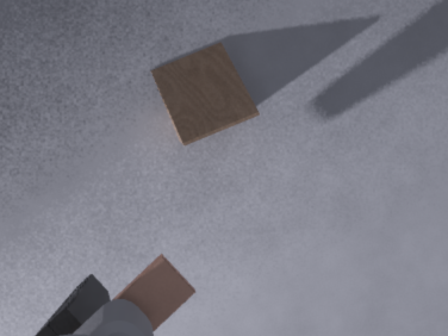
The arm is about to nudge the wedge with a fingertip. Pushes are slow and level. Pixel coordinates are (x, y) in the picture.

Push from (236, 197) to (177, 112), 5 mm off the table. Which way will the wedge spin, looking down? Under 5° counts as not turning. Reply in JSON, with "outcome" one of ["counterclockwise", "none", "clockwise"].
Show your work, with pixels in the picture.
In the picture, it goes mostly up.
The center of mass is at (206, 102).
The push's line passes left of the center of mass.
Pushing up, left of the center of mass, turns it clockwise.
Answer: {"outcome": "clockwise"}
